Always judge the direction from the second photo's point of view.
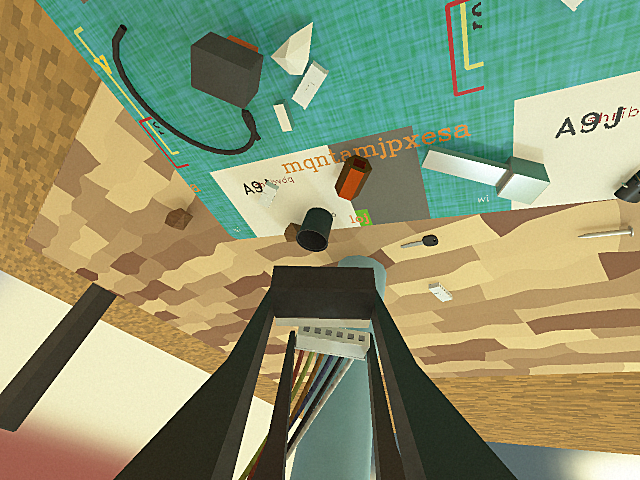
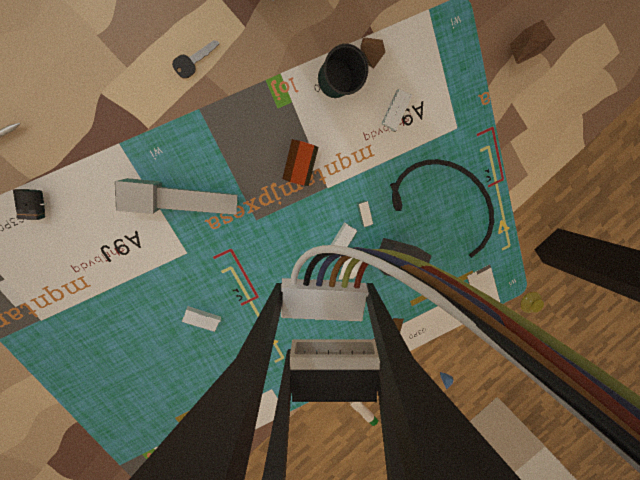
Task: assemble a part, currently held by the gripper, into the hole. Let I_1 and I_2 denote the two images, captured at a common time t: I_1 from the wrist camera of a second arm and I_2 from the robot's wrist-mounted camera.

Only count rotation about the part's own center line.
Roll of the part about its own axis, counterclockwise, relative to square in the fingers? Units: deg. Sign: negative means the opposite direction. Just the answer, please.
6
